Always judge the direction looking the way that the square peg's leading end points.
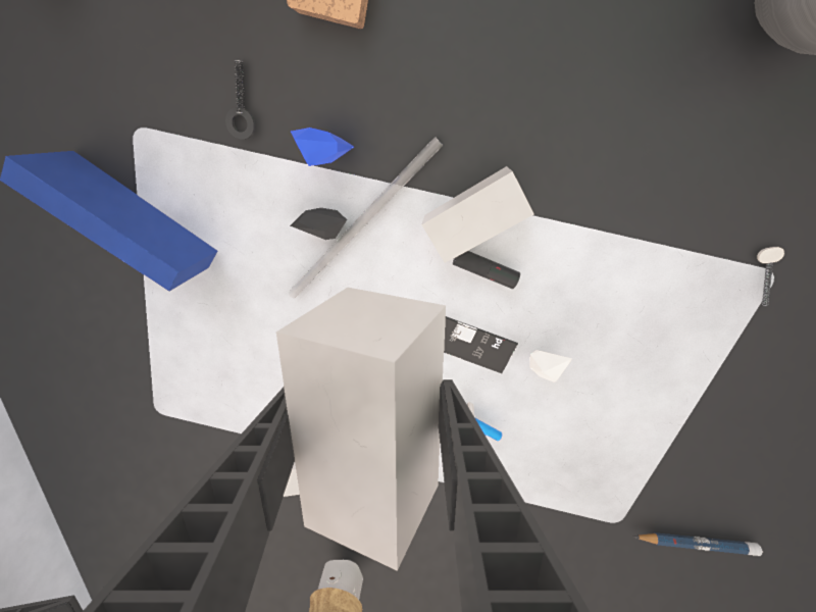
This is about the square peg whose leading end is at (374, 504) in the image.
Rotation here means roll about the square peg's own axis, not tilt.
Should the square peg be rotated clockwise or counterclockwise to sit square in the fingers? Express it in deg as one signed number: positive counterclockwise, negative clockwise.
25.0

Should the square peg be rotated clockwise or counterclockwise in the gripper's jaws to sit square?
Counterclockwise
